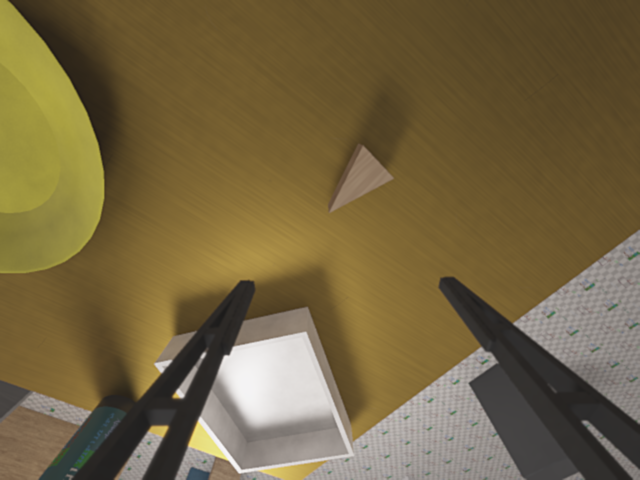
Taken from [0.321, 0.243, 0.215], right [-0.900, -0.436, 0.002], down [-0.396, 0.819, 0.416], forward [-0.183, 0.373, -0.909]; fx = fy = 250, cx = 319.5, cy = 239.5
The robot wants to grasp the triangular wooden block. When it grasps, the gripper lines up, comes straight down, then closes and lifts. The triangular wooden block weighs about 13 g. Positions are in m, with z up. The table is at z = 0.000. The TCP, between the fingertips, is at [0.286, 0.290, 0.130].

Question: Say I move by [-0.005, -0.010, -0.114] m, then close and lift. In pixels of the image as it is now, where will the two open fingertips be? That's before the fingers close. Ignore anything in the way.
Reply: [298, 196] and [390, 194]

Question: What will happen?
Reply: It's held firmly, and lifts cleanly.
